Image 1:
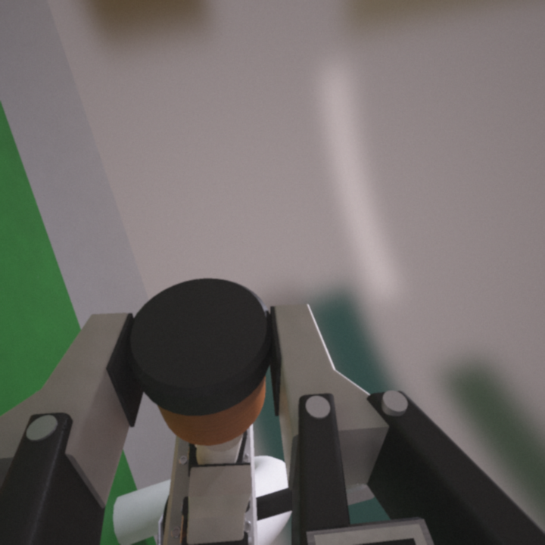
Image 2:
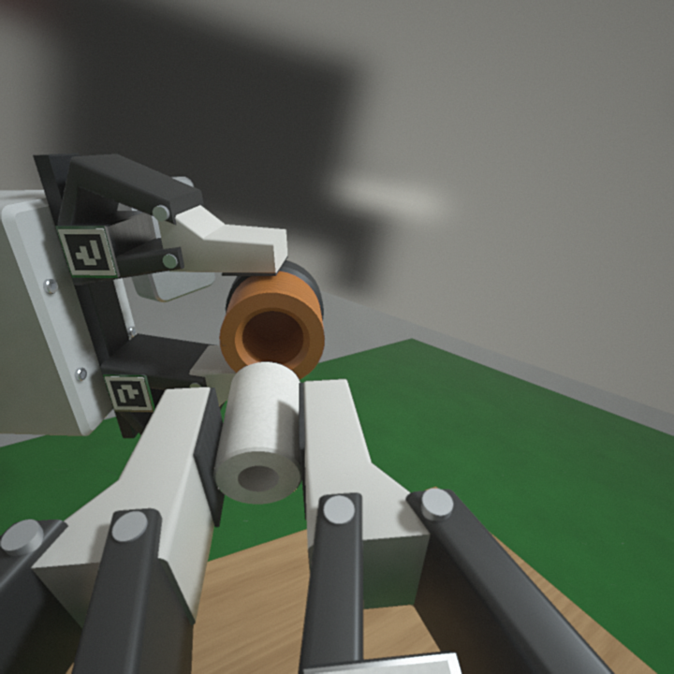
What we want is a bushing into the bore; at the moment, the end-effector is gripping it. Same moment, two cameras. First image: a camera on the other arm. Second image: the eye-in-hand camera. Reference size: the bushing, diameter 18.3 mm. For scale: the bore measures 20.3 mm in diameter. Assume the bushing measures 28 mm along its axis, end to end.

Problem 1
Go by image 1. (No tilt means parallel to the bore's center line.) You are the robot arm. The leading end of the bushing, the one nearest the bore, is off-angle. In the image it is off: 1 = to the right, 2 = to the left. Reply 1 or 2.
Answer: 1

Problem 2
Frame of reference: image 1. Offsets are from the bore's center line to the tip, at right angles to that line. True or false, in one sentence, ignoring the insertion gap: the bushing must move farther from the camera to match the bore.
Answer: True, it must move farther from the camera.

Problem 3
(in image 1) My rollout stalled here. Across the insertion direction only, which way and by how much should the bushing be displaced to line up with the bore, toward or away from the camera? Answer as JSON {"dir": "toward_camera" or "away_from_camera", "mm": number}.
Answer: {"dir": "away_from_camera", "mm": 0.8}

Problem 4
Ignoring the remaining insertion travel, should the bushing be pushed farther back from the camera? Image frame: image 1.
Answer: Yes.
